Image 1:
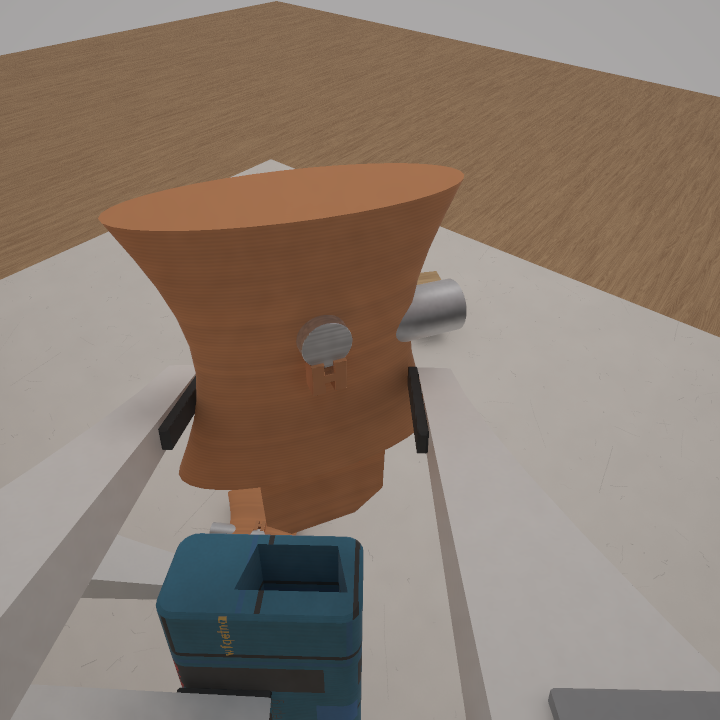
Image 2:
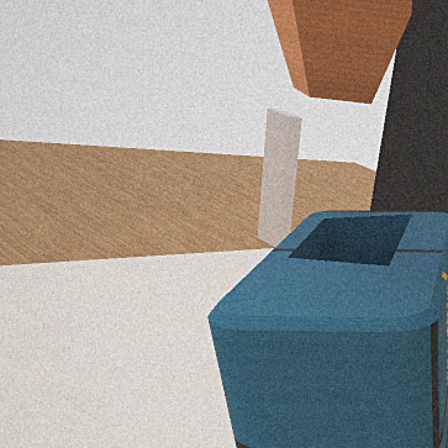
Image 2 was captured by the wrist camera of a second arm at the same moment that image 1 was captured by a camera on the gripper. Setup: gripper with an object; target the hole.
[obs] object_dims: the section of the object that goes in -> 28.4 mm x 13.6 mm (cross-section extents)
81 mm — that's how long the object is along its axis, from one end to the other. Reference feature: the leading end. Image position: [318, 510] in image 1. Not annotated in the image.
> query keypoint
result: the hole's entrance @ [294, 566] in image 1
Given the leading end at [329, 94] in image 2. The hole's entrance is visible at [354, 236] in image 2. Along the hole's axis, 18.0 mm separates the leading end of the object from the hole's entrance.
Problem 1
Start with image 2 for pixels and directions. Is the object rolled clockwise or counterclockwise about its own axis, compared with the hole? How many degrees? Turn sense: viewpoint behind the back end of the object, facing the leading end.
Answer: 24 degrees counterclockwise
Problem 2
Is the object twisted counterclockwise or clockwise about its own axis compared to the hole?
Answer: counterclockwise
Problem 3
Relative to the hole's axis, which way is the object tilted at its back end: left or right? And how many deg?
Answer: 7 degrees right
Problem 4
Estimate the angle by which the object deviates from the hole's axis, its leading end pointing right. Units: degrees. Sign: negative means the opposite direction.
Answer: -7
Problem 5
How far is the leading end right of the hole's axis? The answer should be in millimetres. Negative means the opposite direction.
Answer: -2
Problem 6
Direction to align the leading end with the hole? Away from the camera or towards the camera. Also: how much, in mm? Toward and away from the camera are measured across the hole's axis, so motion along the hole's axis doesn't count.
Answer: 7 mm towards
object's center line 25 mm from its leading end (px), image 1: [314, 442]
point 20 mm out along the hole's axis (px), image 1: [289, 514]
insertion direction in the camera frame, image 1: [-0.01, 0.86, 0.52]
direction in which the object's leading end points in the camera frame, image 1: [-0.01, 0.79, 0.62]
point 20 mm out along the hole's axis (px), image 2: [341, 81]
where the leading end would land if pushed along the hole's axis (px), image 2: [341, 225]
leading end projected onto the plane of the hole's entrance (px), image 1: [321, 556]
